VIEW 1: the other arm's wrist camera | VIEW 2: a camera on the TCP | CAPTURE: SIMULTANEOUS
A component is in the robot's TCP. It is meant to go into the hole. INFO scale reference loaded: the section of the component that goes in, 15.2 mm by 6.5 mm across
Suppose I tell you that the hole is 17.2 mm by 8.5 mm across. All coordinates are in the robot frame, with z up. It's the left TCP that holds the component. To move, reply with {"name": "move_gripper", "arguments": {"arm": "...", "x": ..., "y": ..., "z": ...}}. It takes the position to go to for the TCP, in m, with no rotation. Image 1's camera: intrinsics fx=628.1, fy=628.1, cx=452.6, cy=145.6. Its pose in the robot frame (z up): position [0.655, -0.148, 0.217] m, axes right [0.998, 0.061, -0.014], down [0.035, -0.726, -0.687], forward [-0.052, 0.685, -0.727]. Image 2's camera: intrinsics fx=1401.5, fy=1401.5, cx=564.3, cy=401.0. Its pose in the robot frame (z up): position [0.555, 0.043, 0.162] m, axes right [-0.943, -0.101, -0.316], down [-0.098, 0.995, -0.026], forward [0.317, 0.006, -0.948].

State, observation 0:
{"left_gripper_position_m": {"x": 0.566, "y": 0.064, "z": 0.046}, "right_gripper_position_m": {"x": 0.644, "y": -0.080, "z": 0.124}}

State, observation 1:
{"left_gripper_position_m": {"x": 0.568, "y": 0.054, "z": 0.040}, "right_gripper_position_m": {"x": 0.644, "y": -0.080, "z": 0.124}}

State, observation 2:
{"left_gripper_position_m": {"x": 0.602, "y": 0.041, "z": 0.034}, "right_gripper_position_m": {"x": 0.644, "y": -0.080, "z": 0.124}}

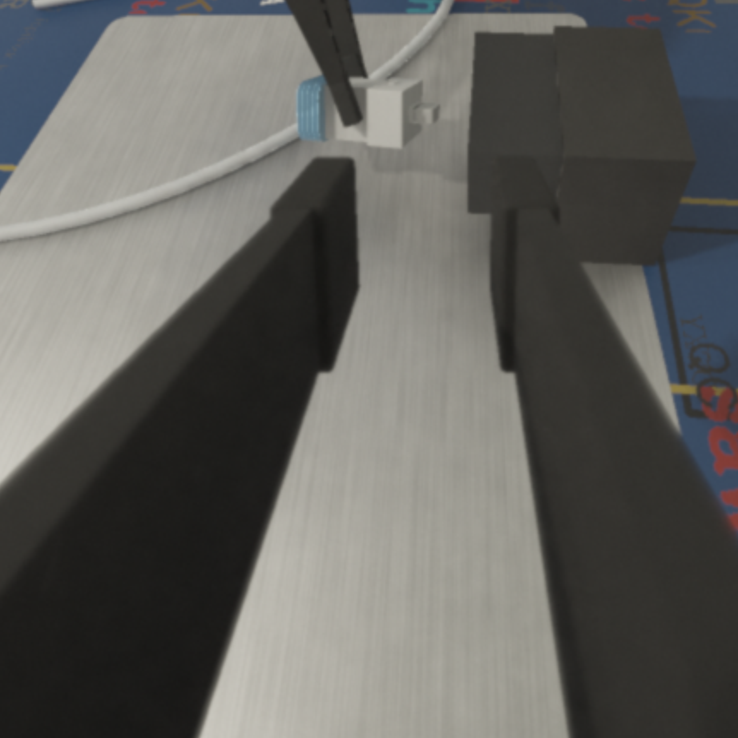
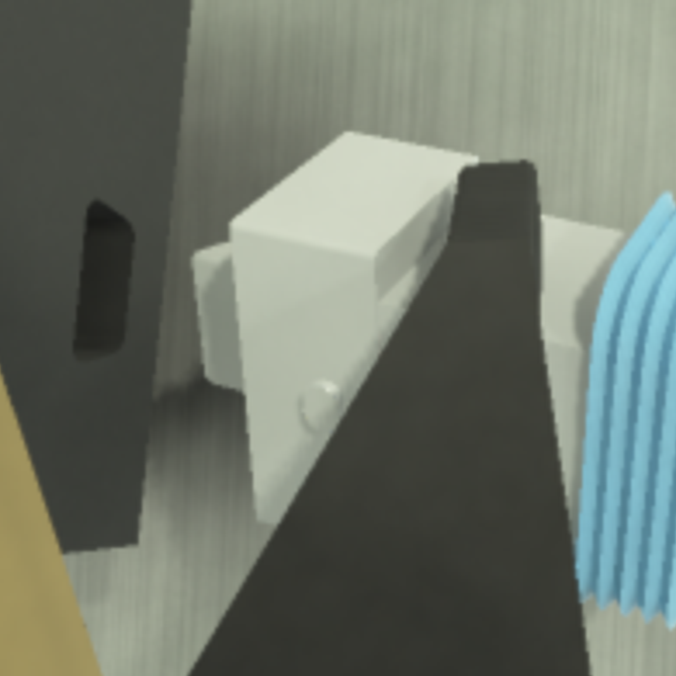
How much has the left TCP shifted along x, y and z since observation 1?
{"x": 0.034, "y": -0.013, "z": -0.006}
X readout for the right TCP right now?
0.644 m
